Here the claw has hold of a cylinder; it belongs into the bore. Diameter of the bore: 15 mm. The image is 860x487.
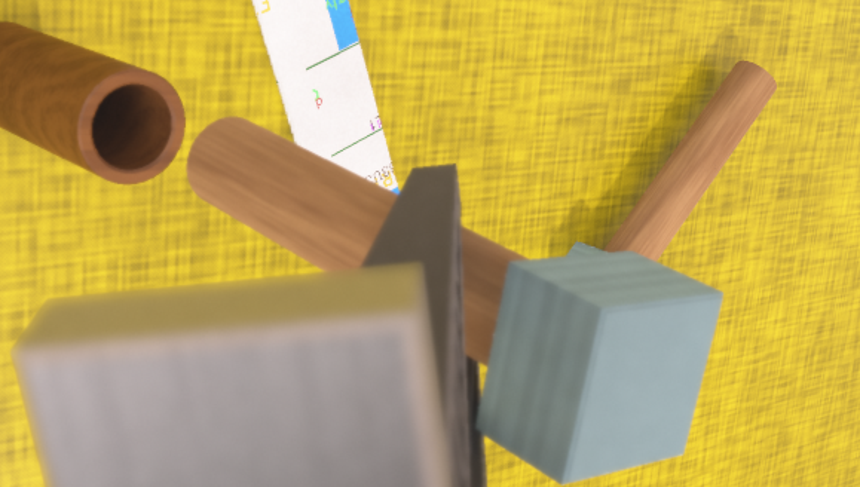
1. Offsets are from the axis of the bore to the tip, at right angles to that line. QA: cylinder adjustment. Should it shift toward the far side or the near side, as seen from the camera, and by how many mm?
Near side, 0.9 mm
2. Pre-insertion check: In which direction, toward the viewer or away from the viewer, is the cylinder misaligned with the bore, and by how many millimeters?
Away from the viewer, 0.9 mm
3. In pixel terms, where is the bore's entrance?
(134, 127)
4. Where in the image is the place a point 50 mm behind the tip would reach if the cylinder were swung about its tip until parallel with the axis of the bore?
(423, 242)
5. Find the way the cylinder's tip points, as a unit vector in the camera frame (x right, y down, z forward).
[-0.66, -0.34, 0.67]
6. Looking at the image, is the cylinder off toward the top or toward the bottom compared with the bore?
It's off toward the top of the image.
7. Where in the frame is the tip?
(226, 160)
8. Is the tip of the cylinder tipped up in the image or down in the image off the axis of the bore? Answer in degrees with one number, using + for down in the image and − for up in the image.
-3
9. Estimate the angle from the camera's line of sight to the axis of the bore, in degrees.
30°
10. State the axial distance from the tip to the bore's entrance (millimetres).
28.5 mm
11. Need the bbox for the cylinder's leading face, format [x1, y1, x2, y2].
[186, 116, 265, 204]
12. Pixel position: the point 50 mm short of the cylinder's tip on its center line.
(426, 268)
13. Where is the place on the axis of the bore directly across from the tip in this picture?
(220, 164)
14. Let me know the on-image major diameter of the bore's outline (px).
87 px
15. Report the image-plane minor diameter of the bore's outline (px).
78 px
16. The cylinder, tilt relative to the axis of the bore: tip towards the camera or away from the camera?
Towards
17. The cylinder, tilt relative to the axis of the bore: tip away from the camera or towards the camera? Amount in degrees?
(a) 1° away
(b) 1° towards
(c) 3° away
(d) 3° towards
d
